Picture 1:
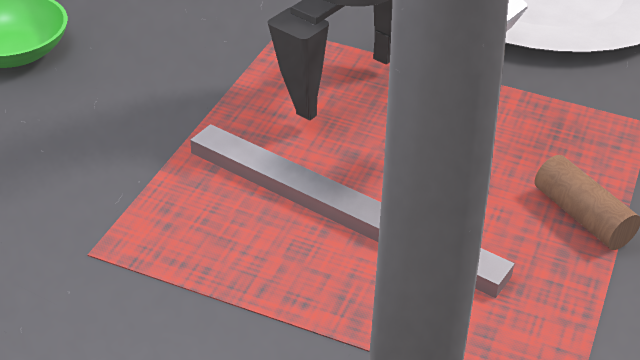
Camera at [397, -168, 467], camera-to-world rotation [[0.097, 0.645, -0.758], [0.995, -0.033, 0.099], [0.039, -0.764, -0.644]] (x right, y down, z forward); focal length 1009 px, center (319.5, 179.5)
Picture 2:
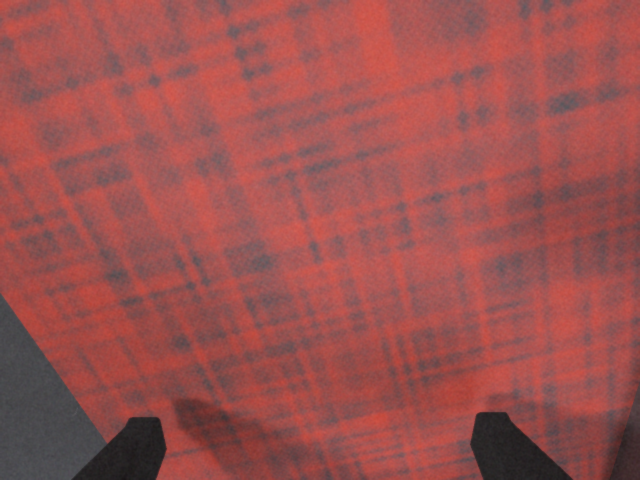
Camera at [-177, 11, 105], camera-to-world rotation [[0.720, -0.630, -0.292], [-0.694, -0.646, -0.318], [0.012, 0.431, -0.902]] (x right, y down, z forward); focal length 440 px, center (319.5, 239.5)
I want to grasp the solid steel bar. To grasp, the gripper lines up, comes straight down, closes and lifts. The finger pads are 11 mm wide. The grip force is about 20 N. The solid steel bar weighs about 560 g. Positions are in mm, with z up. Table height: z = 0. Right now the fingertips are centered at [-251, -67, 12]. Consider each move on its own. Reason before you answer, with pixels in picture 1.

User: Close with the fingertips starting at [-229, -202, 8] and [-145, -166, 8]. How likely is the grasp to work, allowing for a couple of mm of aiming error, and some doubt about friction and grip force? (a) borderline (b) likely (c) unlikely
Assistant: Open fingertips: [172, 112] and [222, 181]
Their height above the table: 8 mm
Way in: clear.
The fingers overlap it by 5 mm from their tips.
They meet a corner or a slope.
That's too steep for friction to hold.
Answer: c

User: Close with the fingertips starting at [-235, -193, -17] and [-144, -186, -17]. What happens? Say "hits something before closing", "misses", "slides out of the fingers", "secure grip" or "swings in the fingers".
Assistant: Open fingertips: [186, 132] and [196, 210]
Their height above the table: -17 mm
Way in: a finger hits the table at [186, 193].
Answer: hits something before closing

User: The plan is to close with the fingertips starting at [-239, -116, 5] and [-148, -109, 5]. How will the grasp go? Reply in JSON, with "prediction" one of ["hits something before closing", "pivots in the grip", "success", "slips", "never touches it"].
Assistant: Open fingertips: [284, 105] and [302, 179]
Their height above the table: 5 mm
Way in: a finger hits the solid steel bar at [314, 177].
Answer: {"prediction": "hits something before closing"}

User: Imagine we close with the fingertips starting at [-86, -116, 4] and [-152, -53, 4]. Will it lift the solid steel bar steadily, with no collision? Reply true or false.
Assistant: Open fingertips: [301, 241] and [380, 174]
Their height above the table: 4 mm
Way in: clear.
The fingers overlap it by 8 mm from their tips.
Width at the pads: 23 mm
Once gripped, the pads press on it about 5° from head-on.
Weight: about 560 g
Center of mass: [342, 204], 1 mm horizontally from the middle of where it's gripped
The pads can hold that.
Answer: true

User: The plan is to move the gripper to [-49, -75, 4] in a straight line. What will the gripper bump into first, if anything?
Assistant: Path of the gripper's tip: [345, 86] to [369, 279]
Height above the table: 12 mm to 4 mm
After 60 mm, a finger hits the solid steel bar at [312, 171].
Answer: The solid steel bar

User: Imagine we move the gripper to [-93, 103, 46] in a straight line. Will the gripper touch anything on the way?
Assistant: Path of the gripper's tip: [345, 86] to [630, 174]
Height above the table: 12 mm to 46 mm
Nothing is in the way.
Answer: No
